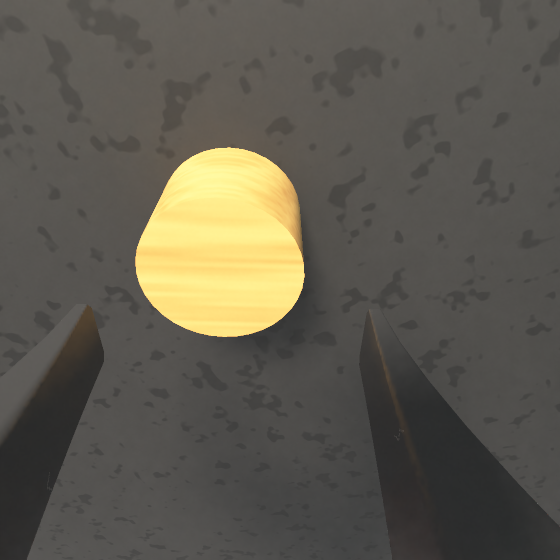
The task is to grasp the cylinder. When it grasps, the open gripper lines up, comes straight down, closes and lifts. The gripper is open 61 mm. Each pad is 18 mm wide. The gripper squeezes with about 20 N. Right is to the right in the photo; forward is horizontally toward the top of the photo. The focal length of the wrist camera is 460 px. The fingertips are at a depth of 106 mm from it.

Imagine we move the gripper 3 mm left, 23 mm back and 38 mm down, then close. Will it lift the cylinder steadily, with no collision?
No

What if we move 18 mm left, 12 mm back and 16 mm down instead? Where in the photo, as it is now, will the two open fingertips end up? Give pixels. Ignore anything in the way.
(61, 326) and (284, 329)

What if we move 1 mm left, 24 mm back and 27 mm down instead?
(142, 330) and (340, 333)

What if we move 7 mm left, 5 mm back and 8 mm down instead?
(85, 322) and (328, 326)

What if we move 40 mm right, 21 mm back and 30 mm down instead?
(275, 316) and (471, 319)

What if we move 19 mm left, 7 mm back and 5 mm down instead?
(32, 340) and (278, 344)

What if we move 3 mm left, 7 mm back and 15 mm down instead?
(110, 312) and (339, 316)
